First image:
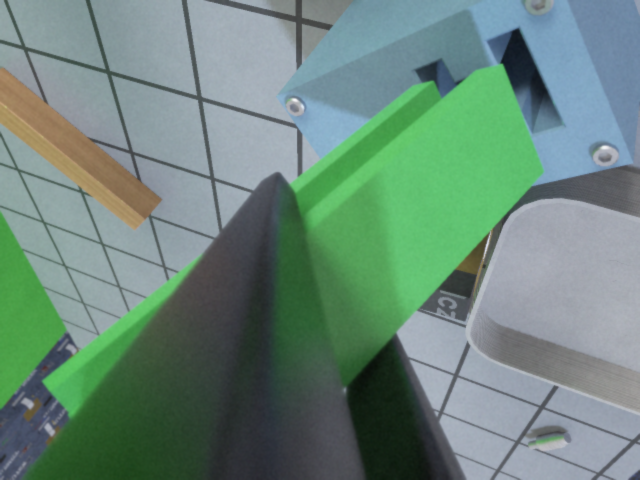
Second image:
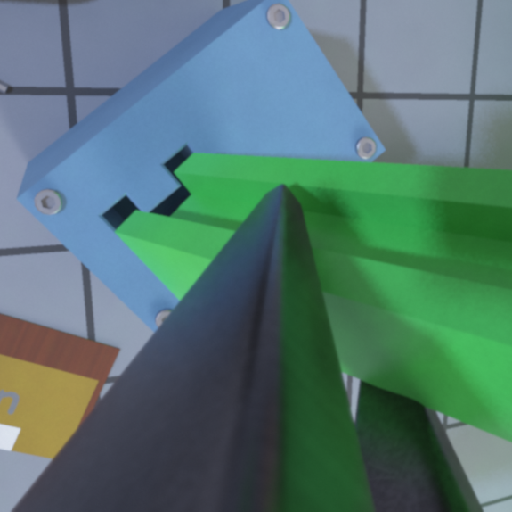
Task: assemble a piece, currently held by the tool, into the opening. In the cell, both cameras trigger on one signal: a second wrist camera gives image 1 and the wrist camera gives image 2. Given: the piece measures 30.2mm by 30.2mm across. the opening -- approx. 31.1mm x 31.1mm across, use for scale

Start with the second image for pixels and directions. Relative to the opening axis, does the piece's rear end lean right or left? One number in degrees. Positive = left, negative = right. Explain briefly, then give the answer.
Leading end at (189, 231)
50 mm back along its center line: (307, 258)
If it were straight, that would be at (235, 287)
The difference has a component of 76.4 px right
At about 4.6 px/mm, that's 76.4 / 4.6 = 16.6 mm
Its rear end leans asin(16.6 / 50) = 19° that way, so its leading end points left
Answer: -19

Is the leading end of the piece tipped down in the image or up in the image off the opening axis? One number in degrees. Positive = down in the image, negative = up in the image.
4
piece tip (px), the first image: (475, 126)
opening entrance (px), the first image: (487, 98)
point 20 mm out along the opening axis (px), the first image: (470, 140)
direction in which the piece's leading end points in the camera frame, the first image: [0.67, -0.59, 0.44]
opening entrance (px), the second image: (180, 220)
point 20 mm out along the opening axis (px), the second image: (194, 236)
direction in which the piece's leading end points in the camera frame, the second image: [-0.67, -0.15, 0.73]
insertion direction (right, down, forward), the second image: [-0.39, -0.26, 0.88]
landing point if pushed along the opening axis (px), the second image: (181, 220)
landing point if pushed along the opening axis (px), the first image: (487, 98)

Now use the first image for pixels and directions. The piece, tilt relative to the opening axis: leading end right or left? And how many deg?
right, 19 deg

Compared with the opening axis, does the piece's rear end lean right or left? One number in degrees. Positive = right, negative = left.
-19
